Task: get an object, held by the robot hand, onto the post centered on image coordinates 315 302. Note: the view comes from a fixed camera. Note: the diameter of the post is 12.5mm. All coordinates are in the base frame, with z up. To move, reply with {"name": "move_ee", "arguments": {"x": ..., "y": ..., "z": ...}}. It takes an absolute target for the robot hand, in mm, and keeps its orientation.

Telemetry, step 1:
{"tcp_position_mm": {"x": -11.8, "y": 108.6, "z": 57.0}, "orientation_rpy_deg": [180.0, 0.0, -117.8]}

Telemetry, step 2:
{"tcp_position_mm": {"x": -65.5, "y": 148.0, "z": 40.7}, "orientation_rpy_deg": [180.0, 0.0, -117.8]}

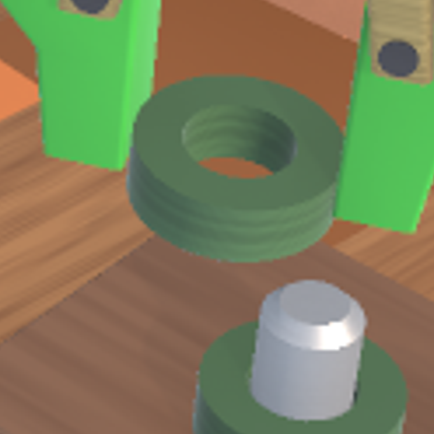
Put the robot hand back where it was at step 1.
{"name": "move_ee", "arguments": {"x": -11.8, "y": 108.6, "z": 57.0}}
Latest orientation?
[180.0, 0.0, -117.8]
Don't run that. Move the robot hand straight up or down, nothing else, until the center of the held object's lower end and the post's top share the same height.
{"name": "move_ee", "arguments": {"x": -65.5, "y": 148.0, "z": 32.7}}
